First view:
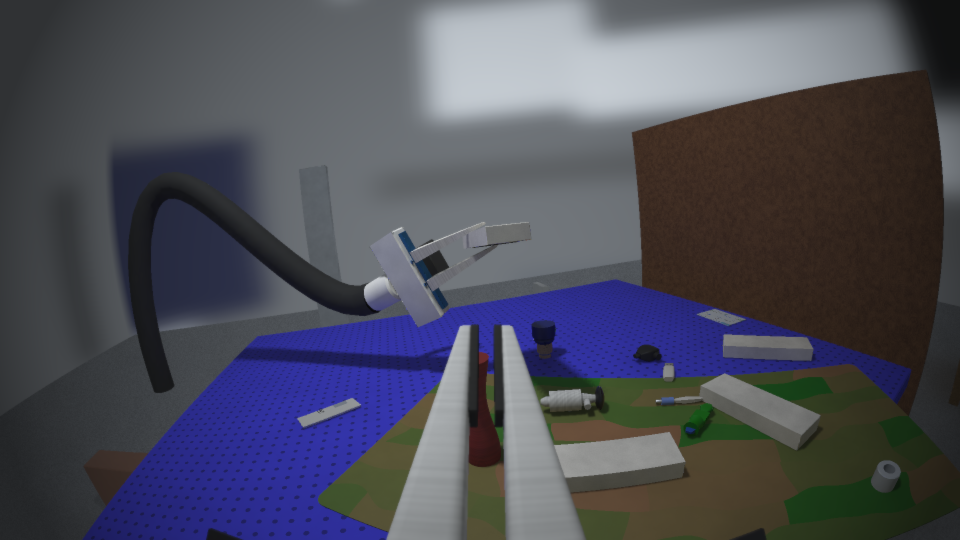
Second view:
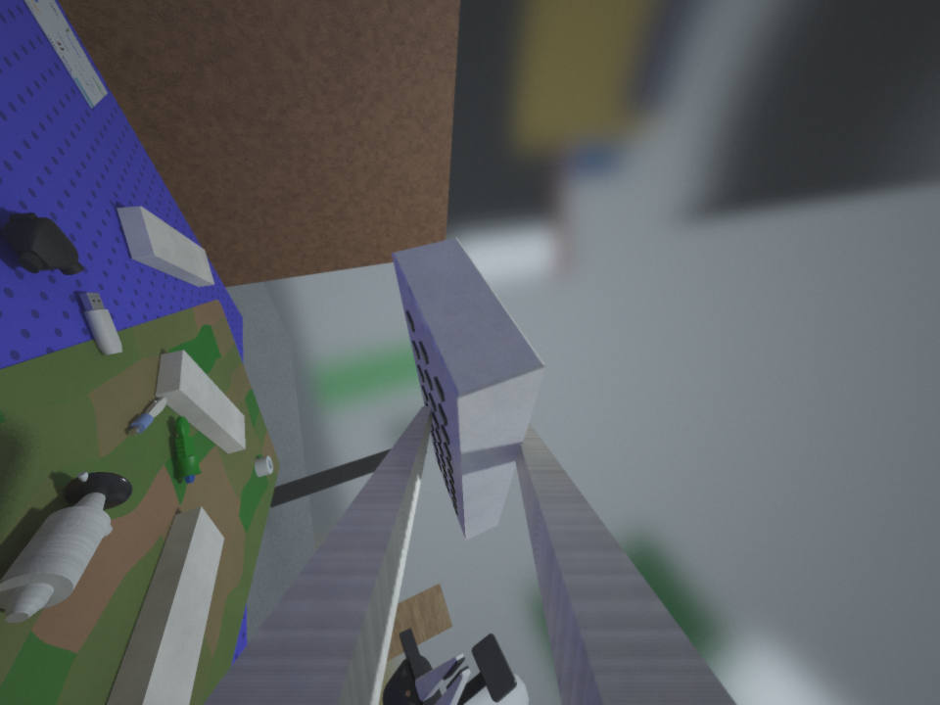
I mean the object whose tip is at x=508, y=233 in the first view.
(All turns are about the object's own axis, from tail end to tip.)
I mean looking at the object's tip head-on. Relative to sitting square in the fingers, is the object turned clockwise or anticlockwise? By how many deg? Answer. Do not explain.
23° clockwise
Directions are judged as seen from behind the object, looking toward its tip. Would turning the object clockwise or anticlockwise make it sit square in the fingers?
Clockwise
